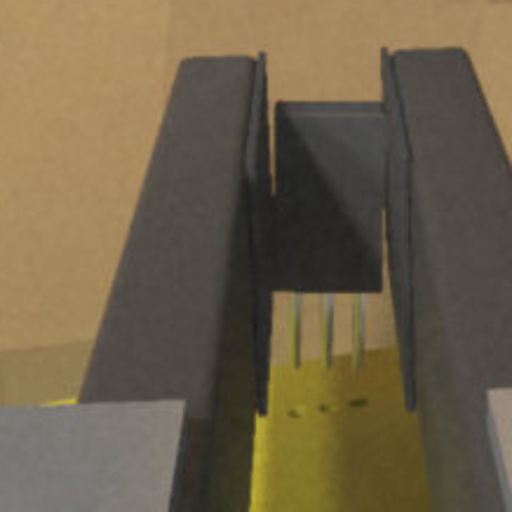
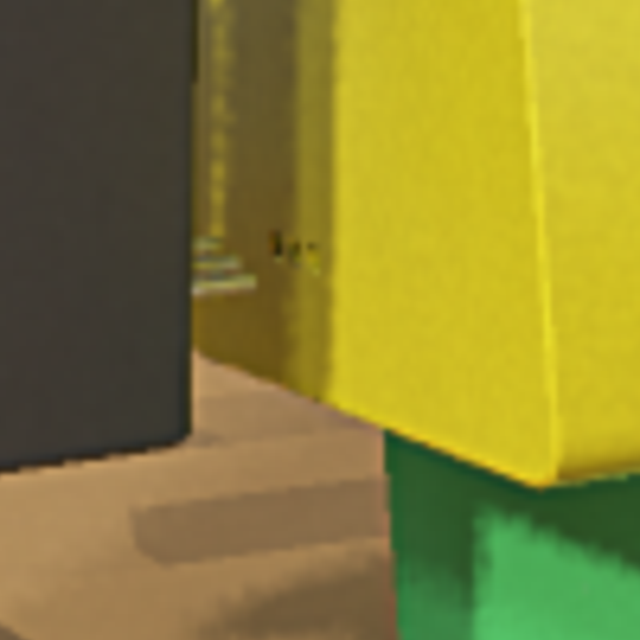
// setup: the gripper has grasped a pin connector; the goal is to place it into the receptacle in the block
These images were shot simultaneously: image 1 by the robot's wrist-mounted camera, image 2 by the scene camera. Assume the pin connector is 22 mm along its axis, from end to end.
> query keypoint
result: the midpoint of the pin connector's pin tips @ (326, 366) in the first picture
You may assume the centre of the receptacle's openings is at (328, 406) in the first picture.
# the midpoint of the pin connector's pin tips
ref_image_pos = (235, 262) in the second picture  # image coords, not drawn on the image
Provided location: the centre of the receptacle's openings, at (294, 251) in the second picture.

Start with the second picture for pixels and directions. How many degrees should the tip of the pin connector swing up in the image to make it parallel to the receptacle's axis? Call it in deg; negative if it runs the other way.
0

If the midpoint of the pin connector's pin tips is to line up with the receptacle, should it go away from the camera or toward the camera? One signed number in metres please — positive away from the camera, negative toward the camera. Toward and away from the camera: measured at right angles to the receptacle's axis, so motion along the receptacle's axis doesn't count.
0.0000

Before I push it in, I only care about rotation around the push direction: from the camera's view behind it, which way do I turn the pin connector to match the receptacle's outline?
Counterclockwise

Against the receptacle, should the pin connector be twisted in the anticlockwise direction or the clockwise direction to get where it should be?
anticlockwise
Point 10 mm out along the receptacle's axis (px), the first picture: (323, 292)
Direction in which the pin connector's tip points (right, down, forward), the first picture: [-0.01, 0.98, 0.20]
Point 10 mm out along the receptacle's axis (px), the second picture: (123, 275)
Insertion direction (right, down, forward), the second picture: [0.85, -0.20, 0.49]
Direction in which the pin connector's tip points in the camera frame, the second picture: [0.87, -0.19, 0.45]
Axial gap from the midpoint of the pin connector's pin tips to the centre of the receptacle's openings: 0.0035 m
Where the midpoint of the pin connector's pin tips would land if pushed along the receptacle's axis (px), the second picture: (295, 254)
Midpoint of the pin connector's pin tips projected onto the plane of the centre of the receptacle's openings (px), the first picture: (327, 405)
